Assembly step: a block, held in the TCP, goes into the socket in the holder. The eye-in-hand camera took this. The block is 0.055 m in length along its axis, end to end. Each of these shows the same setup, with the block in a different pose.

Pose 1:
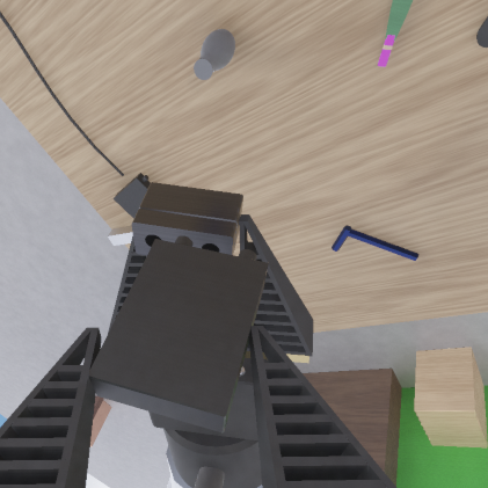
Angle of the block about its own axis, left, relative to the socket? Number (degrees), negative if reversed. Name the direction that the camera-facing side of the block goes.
0

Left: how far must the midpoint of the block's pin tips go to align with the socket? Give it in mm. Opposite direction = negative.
+11

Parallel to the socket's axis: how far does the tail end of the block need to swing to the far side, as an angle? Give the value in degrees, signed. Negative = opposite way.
-4

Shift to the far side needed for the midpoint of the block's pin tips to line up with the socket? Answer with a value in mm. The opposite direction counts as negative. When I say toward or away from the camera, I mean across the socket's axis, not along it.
+13

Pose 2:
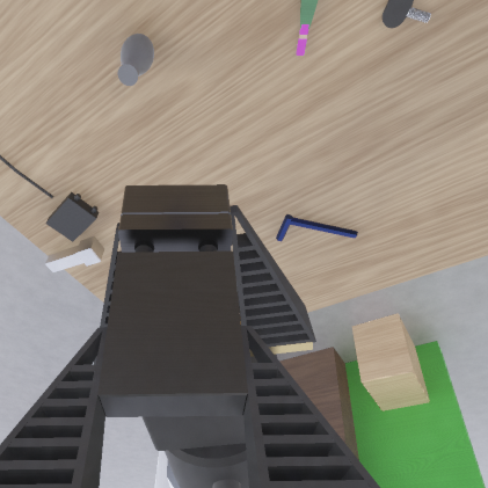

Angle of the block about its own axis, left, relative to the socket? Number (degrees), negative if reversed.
0

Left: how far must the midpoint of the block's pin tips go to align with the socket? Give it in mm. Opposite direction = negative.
0

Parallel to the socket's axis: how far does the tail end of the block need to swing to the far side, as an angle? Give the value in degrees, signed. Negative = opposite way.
0

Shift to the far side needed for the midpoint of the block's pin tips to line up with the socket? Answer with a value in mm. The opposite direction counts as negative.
0

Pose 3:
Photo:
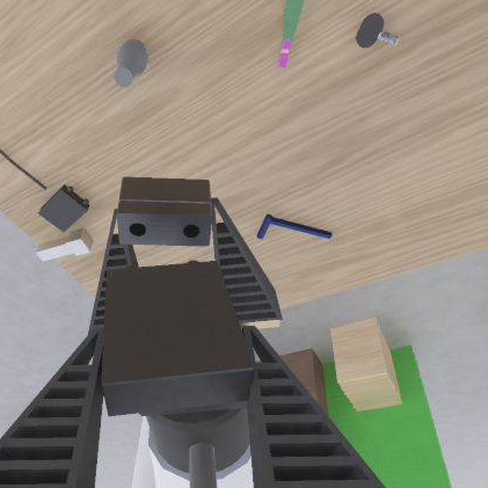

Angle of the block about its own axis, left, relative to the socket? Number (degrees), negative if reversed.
+3

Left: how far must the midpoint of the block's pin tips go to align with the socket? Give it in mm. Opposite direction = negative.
0

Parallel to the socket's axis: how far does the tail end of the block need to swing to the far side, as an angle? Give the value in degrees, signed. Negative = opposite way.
+14

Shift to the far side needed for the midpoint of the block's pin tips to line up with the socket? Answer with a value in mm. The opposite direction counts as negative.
+6

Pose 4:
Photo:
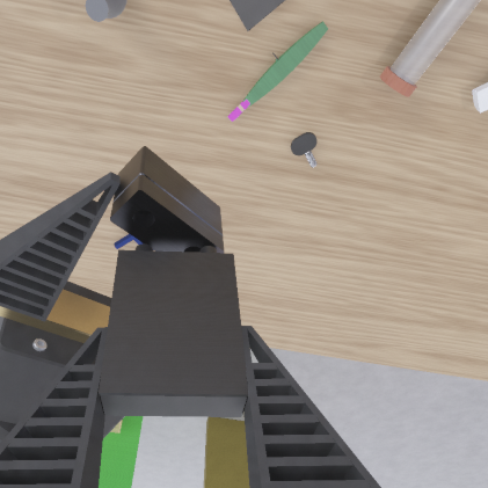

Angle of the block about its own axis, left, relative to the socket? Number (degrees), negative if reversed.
+41

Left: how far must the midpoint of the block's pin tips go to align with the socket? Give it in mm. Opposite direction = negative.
+2

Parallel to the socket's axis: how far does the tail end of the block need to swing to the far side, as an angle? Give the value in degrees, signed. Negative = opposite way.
0

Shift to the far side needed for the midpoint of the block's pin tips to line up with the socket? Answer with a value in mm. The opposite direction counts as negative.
-5

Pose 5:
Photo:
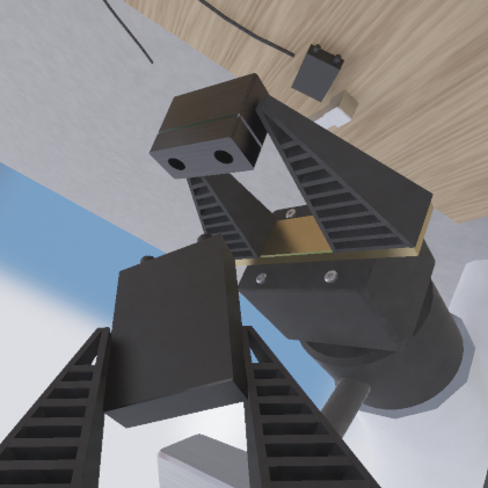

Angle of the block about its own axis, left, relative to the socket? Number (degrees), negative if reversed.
-8

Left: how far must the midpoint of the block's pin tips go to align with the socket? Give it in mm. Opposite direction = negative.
+4

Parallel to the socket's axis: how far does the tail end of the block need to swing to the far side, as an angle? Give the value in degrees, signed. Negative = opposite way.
+31

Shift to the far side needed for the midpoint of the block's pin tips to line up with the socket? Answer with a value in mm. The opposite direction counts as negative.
-3

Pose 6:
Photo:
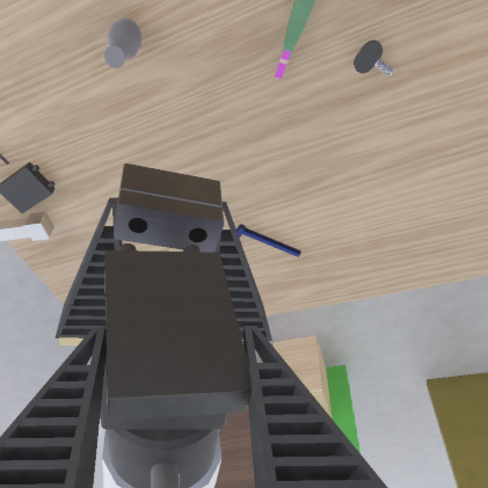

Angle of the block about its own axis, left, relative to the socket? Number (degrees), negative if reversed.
+4

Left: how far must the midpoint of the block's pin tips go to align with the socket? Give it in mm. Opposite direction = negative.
-3

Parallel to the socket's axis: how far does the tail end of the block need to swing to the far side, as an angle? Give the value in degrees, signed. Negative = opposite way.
-1

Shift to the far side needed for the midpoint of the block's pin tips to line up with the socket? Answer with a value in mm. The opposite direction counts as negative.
+1

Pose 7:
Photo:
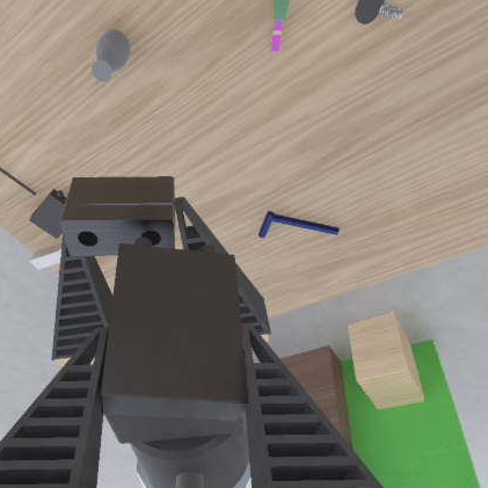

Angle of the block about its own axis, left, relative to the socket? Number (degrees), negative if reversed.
-9

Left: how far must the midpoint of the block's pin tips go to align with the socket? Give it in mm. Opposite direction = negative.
+18

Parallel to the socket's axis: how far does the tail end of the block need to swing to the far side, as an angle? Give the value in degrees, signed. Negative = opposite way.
-3

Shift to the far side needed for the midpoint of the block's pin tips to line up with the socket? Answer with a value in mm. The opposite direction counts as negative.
+3
